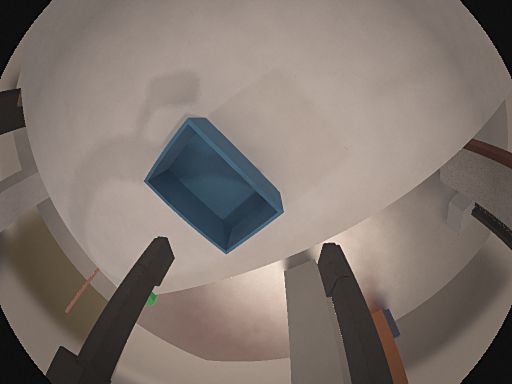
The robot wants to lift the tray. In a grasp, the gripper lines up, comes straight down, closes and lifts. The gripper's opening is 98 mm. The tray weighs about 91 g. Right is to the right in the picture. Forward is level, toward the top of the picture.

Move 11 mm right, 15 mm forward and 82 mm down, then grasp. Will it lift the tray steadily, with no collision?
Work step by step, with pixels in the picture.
Open fingertips: (214, 184) and (310, 185)
Their height above the table: 30 mm
Way in: clear.
The fingers overlap it by 18 mm from their tips.
Width at the pads: 22 mm
Once gripped, the pads press on it head-on.
Weight: about 91 g
Center of mass: (215, 184), 51 mm horizontally from the middle of where it's gripped
The pads can hold that.
Answer: Yes.
